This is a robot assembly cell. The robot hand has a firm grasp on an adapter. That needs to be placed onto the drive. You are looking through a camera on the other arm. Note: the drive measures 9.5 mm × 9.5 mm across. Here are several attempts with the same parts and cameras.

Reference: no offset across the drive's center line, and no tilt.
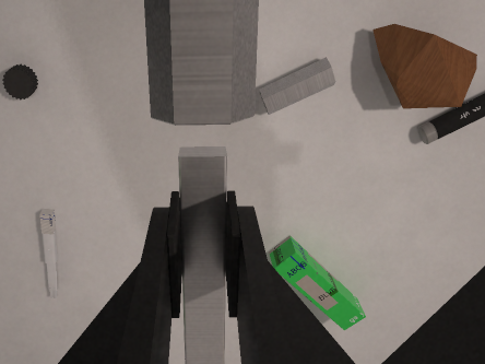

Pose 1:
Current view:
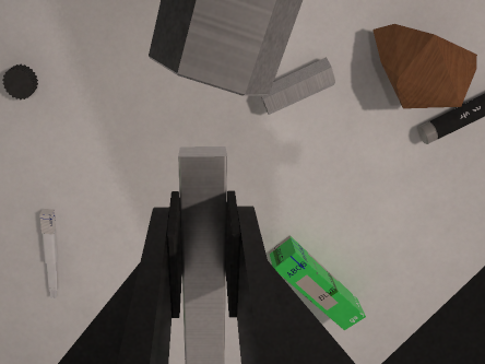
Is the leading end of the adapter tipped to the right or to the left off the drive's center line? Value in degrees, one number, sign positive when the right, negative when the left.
-17.5
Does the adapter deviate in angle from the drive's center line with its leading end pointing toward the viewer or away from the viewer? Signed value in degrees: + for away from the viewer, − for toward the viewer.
4.0
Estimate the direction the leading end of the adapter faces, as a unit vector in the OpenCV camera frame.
[-0.28, 0.83, 0.48]

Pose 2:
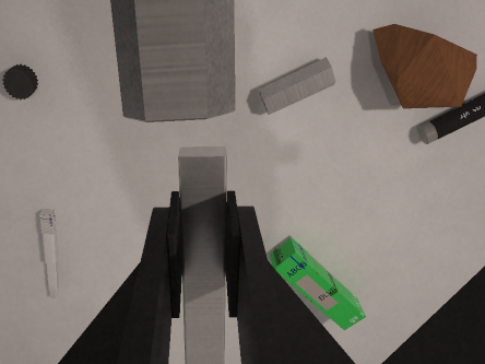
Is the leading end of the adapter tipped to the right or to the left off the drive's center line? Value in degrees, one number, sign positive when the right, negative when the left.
1.9
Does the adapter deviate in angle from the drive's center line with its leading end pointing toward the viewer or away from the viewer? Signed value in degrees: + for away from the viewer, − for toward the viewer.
-1.5
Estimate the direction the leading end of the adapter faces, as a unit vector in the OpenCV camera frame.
[0.05, 0.91, 0.41]

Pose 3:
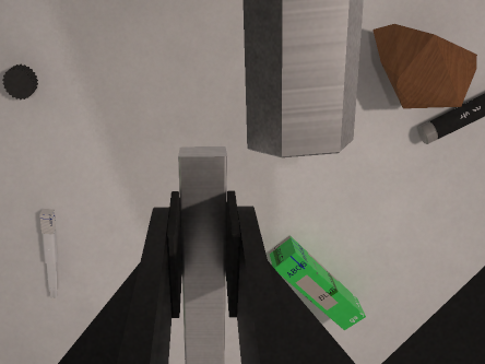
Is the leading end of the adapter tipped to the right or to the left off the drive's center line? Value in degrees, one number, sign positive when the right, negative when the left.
3.5
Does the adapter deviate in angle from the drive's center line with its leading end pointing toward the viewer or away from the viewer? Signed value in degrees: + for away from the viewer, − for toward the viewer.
0.7
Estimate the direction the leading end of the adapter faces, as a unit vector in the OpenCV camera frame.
[0.08, 0.90, 0.44]

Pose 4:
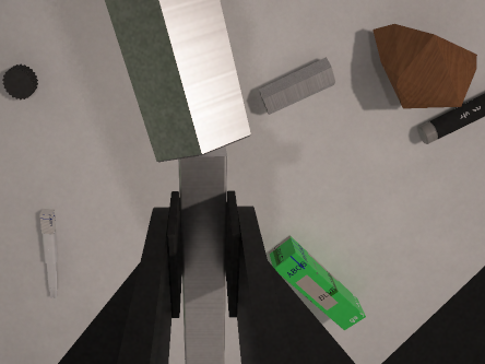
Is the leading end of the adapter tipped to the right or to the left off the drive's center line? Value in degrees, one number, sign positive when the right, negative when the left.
15.1
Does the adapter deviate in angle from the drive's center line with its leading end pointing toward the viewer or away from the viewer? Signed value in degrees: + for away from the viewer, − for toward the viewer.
-1.0
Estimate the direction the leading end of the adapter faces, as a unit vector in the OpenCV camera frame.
[0.28, 0.87, 0.40]

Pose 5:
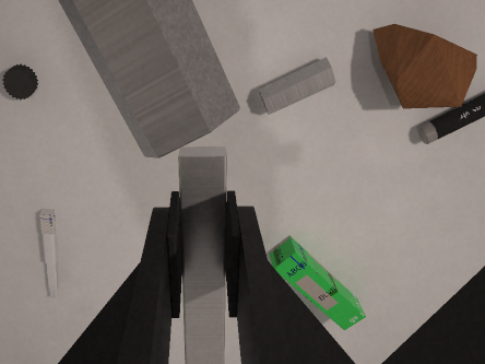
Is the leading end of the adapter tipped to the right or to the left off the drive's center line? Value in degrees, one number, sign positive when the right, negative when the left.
26.1
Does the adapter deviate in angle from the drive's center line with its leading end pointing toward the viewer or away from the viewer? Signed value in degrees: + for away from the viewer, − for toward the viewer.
-1.6
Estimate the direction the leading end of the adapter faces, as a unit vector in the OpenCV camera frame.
[0.46, 0.81, 0.36]

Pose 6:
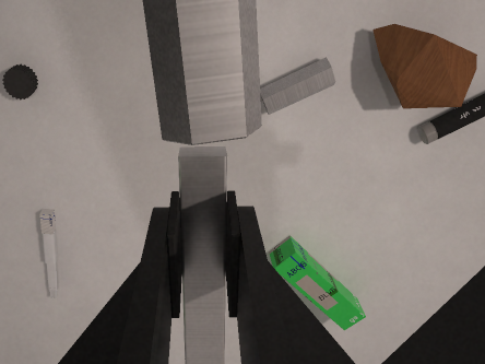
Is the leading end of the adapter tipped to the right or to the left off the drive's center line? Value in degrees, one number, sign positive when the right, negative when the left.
5.4
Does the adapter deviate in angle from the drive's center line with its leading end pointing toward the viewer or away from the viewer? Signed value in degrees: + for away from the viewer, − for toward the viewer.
0.0
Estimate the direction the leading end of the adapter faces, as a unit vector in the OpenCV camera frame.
[0.12, 0.90, 0.43]

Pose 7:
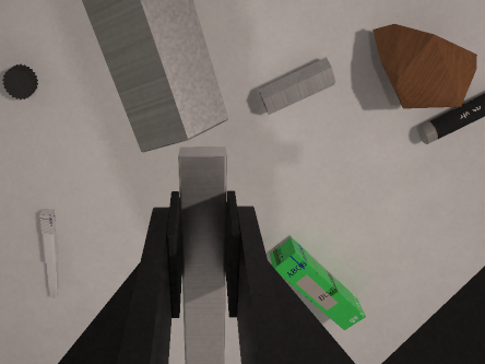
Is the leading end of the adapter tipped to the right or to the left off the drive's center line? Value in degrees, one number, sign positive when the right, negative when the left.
18.0
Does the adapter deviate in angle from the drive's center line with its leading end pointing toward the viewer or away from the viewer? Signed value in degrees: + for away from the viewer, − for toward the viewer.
-0.2
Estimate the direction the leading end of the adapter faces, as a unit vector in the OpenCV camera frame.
[0.33, 0.85, 0.41]
